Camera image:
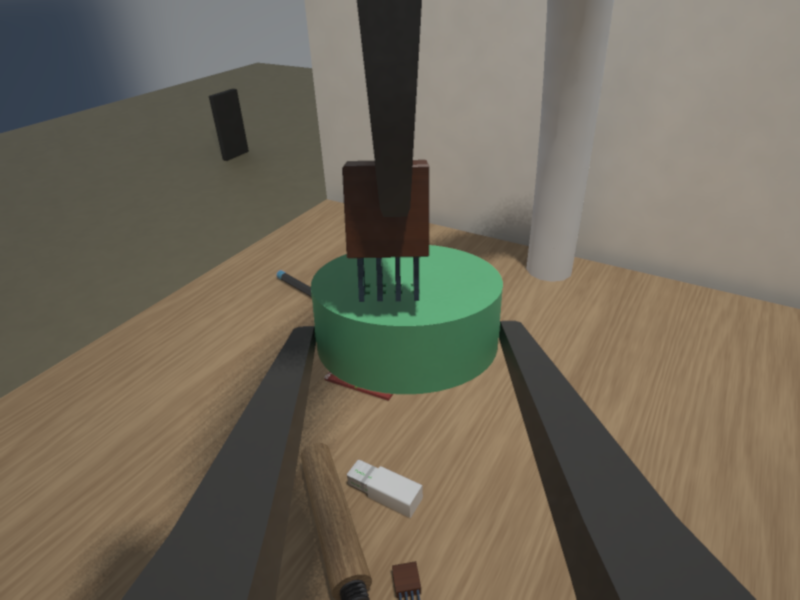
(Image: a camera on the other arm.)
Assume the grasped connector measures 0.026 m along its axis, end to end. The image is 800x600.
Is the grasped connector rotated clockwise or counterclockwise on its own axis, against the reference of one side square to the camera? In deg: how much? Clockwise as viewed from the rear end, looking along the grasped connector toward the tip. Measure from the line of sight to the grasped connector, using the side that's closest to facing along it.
1° clockwise
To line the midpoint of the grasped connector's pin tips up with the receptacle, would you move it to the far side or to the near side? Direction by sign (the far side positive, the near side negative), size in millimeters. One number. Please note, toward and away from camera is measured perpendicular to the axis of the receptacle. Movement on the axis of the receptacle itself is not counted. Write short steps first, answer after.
Tip at [389, 297], receptacle at [390, 288]
Gap along the axis ≈ 3.5 mm
Pushed straight in, it lands at [389, 313]
Its miss has a component of 24.8 px to the near side
Scale that way ≈ 2.21 px/mm
Offset = 24.8 / 2.21 = 11.2 mm
So: +11.2
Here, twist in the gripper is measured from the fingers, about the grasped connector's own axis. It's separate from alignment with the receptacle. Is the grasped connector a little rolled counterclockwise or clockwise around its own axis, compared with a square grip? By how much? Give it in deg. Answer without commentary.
1° counterclockwise
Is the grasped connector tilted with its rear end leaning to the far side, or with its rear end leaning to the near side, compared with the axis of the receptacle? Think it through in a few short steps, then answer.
If it were straight, the grasped connector would be seen about 63° from end-on
It's seen about 69° from end-on
Its rear end leans 69 - 63 = 6° to the far side, so its tip points to the near side
So: Far side
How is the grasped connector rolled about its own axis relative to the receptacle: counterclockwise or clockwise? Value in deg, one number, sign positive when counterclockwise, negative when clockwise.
-1
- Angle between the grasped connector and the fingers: 2°
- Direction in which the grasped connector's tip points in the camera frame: [0.02, 0.93, 0.36]
